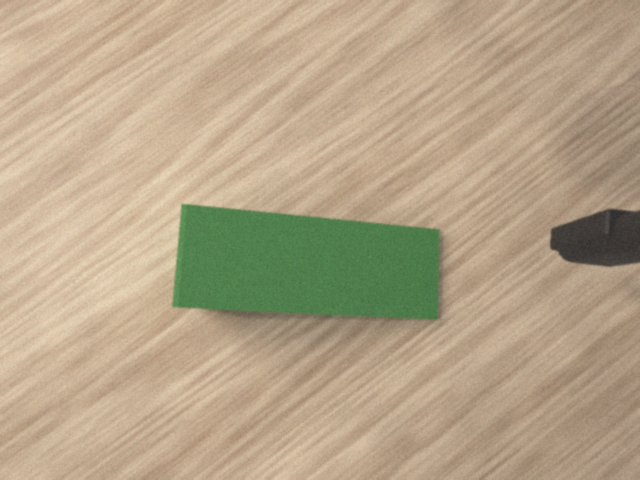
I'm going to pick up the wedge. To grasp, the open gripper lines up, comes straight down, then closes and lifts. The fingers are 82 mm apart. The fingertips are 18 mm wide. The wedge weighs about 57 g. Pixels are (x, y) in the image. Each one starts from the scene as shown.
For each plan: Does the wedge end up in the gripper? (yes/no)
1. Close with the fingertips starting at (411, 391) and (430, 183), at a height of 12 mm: no
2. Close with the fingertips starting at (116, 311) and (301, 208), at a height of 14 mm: no
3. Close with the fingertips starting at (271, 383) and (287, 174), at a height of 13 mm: yes
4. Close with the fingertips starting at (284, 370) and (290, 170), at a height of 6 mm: yes
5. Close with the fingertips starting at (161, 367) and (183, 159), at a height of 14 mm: yes
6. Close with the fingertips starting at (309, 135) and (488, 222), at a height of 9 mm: no
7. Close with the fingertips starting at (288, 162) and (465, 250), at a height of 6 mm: no
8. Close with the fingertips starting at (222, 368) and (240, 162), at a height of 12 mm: yes
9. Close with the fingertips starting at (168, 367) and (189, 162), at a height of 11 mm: yes
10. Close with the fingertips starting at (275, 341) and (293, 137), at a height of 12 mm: yes
